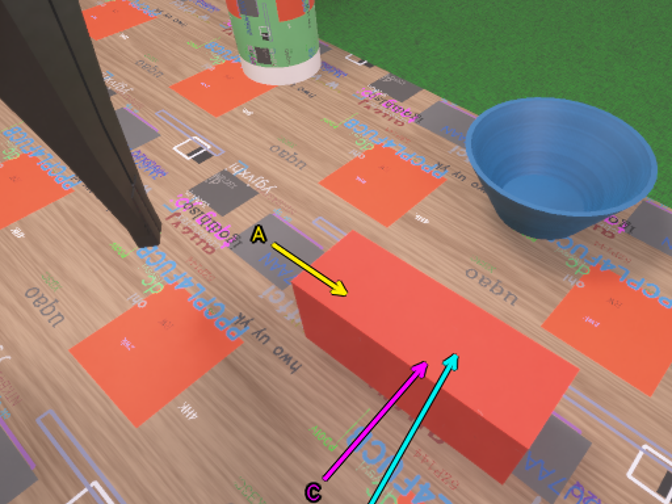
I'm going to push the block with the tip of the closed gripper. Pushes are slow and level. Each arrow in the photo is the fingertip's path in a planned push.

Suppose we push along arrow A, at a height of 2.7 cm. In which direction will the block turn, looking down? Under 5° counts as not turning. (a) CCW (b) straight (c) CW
b
